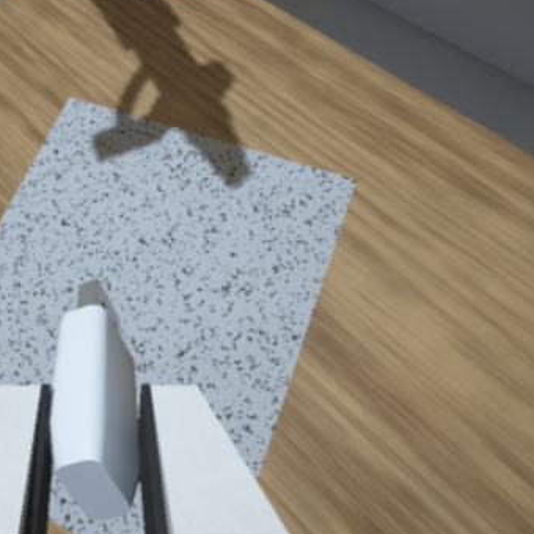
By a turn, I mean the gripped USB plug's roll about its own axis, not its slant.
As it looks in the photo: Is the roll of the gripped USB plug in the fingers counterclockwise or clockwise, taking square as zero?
Counterclockwise
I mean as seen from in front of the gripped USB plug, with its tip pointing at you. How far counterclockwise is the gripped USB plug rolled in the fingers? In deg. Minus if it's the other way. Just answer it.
-24
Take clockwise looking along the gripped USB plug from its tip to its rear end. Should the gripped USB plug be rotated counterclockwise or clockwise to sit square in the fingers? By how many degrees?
Counterclockwise, 24 degrees
